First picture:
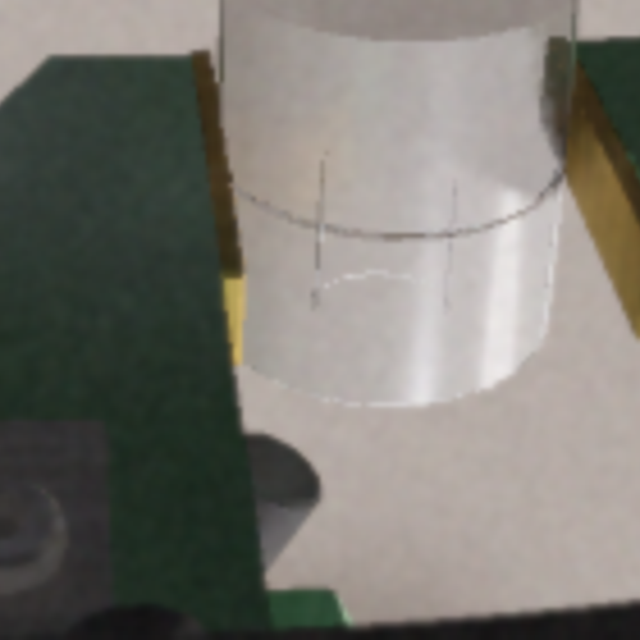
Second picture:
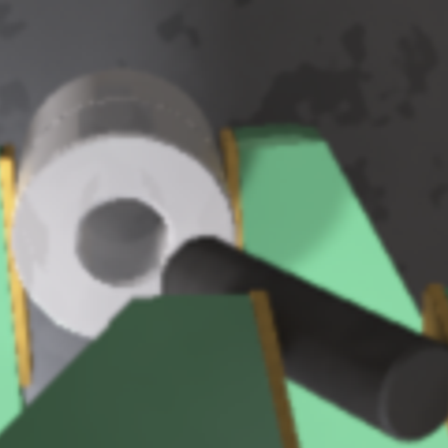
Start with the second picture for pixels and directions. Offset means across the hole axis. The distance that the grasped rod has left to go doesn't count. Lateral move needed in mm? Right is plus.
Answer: -5.8 mm
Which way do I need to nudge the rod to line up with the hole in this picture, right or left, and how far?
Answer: Left, 5.8 mm
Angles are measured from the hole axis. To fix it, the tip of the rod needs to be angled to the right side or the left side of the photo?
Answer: It needs to be angled to the right side.
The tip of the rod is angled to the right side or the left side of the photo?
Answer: It is angled to the left side.
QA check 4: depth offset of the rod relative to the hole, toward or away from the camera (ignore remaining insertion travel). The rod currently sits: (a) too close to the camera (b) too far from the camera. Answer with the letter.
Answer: a
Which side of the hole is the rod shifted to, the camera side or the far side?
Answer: The camera side, 0.6 mm.
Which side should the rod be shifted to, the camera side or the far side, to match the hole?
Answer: The far side, 0.6 mm.
